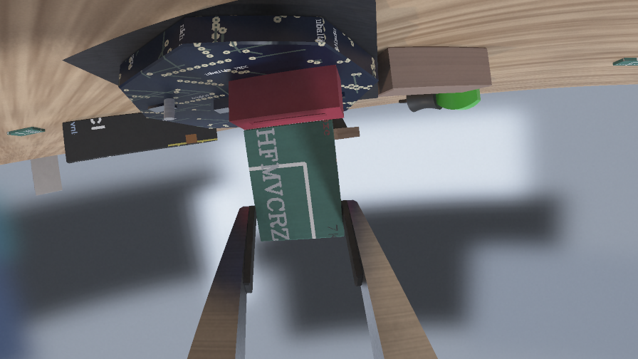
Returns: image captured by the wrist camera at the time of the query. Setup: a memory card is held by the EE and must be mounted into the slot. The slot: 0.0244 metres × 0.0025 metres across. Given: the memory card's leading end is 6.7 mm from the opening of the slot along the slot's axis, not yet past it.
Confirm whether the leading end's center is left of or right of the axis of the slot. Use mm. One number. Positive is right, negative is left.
-0.3

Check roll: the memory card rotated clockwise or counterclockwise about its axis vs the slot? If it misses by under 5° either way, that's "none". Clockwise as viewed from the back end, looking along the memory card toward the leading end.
none

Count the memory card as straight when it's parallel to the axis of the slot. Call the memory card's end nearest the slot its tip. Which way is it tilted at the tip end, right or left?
left

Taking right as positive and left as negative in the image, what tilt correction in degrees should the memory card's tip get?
4°

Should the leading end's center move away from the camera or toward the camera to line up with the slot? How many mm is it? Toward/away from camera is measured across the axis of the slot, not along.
away, 19.6 mm

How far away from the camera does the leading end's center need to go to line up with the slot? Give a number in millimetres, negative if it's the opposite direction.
19.6

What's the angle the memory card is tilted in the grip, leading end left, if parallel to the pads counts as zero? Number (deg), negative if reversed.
4

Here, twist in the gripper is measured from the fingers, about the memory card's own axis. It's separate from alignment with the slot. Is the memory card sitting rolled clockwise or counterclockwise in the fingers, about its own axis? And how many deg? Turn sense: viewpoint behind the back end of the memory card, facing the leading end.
counterclockwise, 11°

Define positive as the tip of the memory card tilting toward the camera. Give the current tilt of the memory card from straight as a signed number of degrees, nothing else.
15

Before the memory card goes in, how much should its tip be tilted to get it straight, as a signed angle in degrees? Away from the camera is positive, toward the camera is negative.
+15°

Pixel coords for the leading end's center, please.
(287, 124)

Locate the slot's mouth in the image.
(287, 119)

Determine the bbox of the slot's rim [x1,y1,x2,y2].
[251, 113, 325, 124]

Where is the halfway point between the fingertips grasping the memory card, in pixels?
(298, 207)

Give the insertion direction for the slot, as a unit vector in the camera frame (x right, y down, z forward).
[-0.07, -0.99, 0.08]

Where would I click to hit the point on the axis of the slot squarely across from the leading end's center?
(288, 139)

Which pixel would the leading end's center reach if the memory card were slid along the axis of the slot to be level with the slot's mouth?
(285, 100)

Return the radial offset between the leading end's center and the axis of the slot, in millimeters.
19.6 mm
